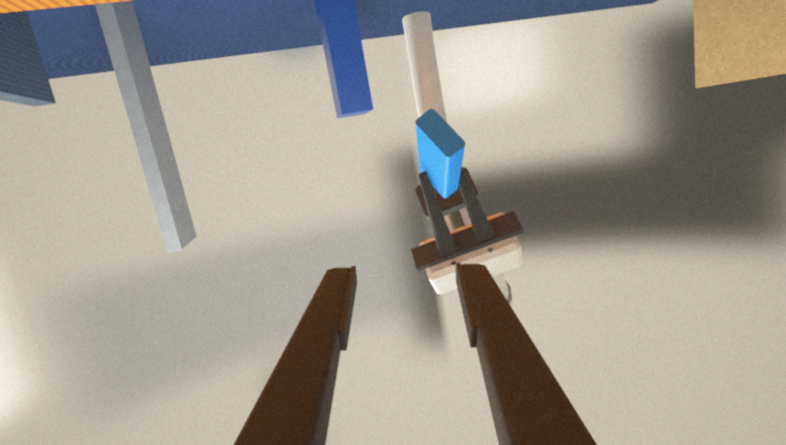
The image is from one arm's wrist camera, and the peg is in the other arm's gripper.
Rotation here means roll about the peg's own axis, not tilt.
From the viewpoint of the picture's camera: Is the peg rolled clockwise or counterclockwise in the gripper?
counterclockwise

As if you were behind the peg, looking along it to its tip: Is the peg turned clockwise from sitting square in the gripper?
yes

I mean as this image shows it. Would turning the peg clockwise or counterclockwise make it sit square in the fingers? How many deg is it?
20 deg clockwise
